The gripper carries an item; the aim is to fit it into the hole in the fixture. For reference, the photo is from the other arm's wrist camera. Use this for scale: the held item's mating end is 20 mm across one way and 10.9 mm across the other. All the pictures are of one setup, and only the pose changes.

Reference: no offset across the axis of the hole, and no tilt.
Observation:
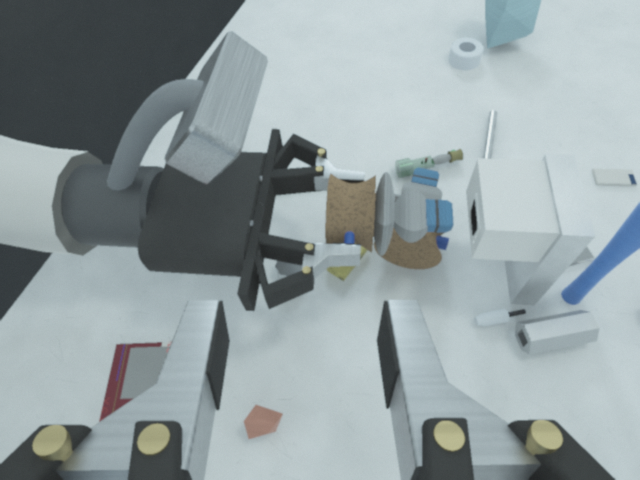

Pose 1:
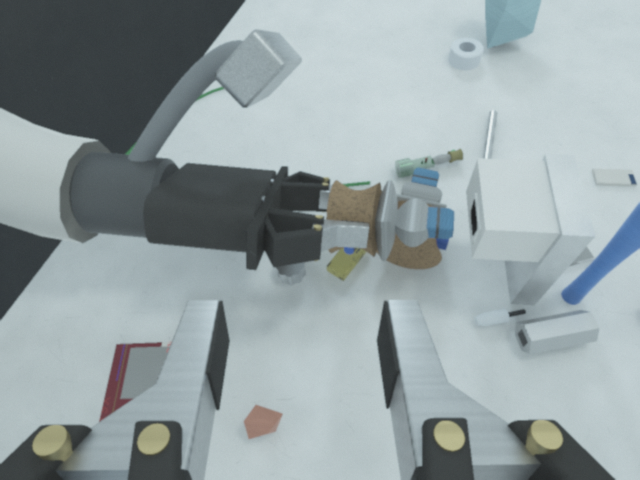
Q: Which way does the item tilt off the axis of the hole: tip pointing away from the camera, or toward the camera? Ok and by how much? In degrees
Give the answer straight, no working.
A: toward, 8°
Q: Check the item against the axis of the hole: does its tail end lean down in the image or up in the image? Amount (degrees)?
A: up, 1°
